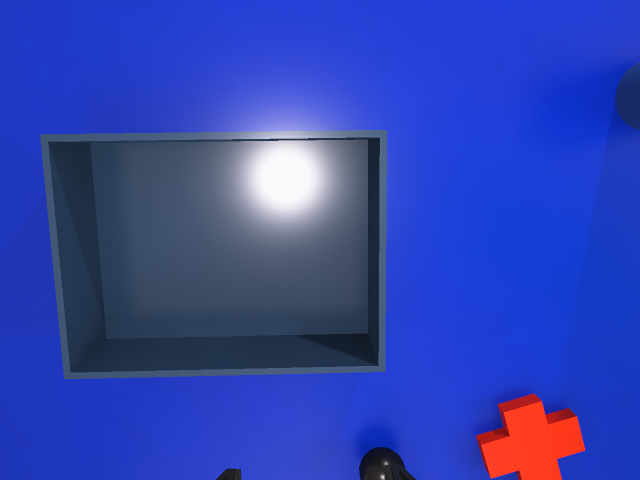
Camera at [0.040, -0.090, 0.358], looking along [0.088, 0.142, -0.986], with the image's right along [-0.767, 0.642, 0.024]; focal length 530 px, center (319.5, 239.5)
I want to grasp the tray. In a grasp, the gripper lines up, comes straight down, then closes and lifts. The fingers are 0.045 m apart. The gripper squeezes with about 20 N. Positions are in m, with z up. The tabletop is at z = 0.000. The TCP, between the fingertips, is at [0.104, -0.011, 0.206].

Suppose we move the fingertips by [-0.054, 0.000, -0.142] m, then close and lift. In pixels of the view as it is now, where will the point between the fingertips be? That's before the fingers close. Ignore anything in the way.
[383, 268]

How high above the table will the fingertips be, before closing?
0.064 m

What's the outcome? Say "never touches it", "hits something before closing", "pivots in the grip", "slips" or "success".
never touches it

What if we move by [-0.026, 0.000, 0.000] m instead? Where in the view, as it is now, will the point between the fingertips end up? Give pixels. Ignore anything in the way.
[377, 427]

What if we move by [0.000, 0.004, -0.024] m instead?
[319, 444]
